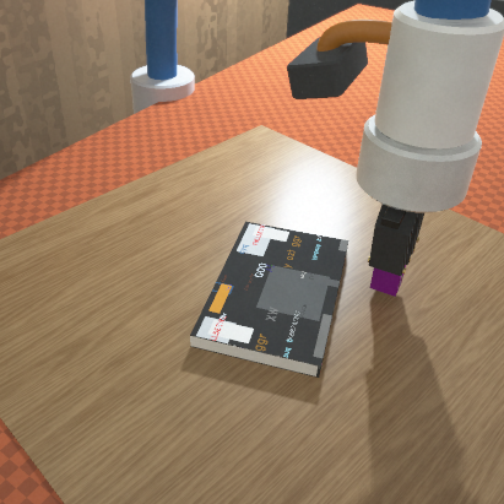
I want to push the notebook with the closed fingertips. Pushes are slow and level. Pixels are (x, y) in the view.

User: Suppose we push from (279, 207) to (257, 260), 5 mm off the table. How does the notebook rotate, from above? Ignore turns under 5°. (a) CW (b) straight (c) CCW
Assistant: c
